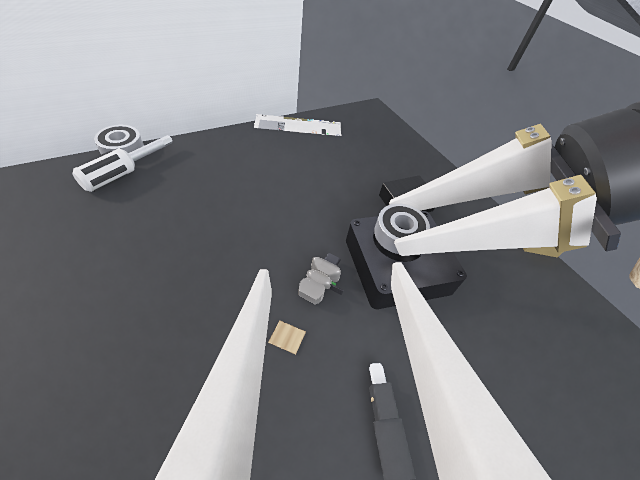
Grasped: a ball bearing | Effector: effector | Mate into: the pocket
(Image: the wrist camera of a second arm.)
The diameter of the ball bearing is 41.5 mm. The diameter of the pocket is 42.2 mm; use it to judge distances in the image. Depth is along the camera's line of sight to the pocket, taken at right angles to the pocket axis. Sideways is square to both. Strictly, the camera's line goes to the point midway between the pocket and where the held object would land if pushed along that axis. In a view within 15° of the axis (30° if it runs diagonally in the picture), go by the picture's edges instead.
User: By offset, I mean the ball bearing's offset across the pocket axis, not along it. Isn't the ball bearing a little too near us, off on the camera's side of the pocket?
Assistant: No
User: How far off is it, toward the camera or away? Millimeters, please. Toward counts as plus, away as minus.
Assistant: -2 mm
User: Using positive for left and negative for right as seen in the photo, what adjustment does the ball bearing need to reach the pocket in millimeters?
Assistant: -2 mm
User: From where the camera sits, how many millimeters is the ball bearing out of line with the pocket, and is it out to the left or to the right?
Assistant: 2 mm, to the left
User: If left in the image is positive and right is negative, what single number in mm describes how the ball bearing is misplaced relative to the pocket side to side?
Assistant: +2 mm
